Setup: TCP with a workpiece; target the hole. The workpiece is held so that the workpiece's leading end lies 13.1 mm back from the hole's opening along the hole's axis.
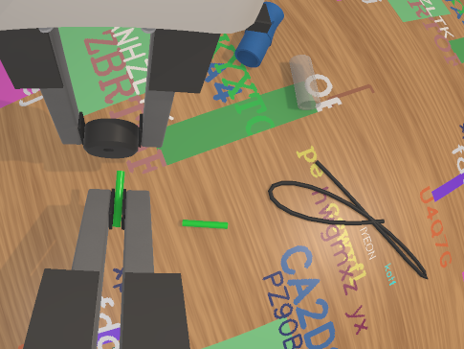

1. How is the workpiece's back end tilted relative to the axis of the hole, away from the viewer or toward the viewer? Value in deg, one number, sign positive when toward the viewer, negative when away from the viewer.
-2
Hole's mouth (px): [108, 150]
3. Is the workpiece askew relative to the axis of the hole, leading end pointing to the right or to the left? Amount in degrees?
2 degrees right
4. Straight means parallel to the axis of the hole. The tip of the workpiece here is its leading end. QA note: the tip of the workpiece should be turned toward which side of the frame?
Left
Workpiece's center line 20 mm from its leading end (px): [118, 205]
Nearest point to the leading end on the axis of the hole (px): [107, 171]
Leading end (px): [120, 171]
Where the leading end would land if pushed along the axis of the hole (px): [121, 150]
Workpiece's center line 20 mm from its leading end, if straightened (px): [119, 205]
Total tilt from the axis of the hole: 3 degrees
